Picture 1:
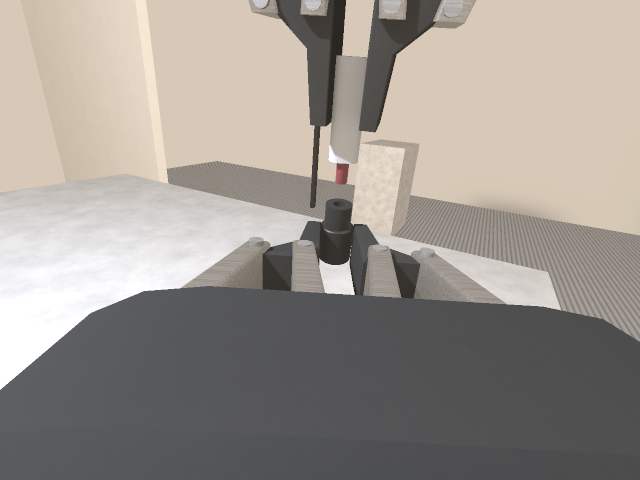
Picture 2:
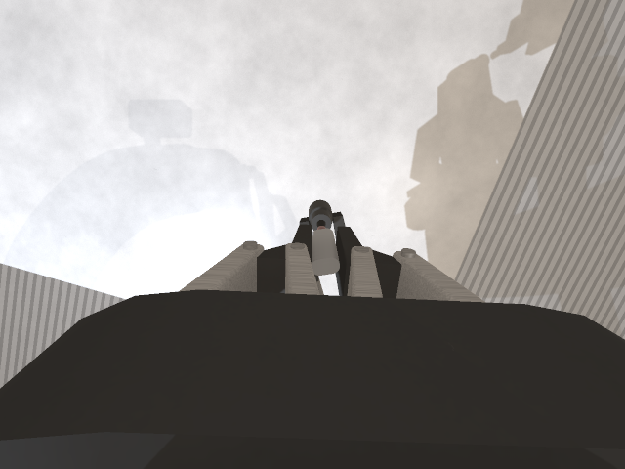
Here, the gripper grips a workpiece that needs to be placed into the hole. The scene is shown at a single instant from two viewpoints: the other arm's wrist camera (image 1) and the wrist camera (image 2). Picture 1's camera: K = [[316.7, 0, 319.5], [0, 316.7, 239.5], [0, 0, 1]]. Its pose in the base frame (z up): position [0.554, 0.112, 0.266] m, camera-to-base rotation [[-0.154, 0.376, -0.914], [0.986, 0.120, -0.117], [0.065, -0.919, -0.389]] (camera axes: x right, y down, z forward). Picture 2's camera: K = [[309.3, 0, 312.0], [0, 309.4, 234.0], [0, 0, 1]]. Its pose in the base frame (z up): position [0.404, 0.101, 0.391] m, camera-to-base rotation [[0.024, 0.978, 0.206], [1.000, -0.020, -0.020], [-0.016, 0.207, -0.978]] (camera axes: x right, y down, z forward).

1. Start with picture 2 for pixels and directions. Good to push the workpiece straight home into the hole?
Yes. It's lined up and straight, so guide it straight in.
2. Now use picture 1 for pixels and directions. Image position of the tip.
[341, 182]
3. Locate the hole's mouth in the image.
[339, 203]
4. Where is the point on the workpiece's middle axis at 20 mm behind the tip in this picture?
[346, 128]
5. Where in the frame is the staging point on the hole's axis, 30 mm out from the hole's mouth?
[347, 125]
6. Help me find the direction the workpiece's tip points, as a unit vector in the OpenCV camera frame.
[-0.06, 0.85, 0.52]
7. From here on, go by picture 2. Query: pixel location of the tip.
[321, 229]
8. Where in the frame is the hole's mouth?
[321, 224]
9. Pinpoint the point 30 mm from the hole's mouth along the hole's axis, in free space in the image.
[323, 245]
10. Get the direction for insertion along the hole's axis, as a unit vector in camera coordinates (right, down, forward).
[-0.01, -0.34, 0.94]
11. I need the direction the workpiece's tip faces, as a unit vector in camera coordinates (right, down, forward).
[0.00, -0.34, 0.94]
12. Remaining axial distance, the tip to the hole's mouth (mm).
9.0 mm
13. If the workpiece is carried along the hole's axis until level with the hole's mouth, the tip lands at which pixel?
[321, 224]
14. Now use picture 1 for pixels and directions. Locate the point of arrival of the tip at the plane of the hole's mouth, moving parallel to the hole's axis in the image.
[338, 203]
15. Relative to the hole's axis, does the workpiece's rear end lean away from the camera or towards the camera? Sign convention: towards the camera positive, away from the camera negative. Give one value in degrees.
0
